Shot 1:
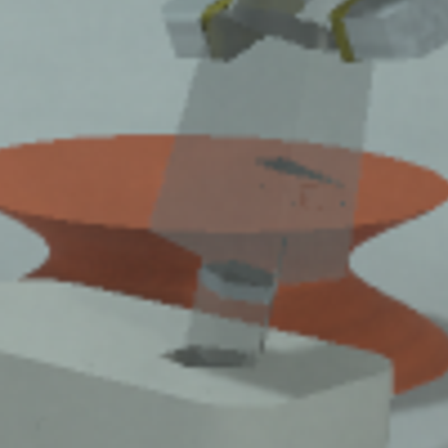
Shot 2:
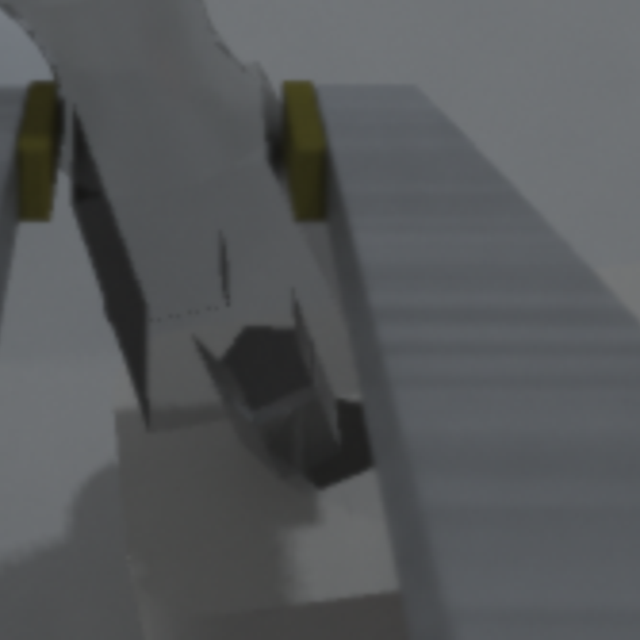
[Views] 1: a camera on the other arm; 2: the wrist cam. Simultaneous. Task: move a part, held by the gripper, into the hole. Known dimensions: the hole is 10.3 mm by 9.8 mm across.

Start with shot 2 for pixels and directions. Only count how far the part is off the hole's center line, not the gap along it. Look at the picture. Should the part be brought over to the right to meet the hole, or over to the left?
right
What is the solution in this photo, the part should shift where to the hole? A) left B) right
B
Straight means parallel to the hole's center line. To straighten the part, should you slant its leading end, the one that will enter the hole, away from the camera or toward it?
toward
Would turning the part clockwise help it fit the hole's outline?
No.
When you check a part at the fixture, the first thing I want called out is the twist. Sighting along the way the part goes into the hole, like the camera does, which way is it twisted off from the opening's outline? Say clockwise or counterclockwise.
clockwise
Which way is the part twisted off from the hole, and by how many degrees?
Clockwise, 5°
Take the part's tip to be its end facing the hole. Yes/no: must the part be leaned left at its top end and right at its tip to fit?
no
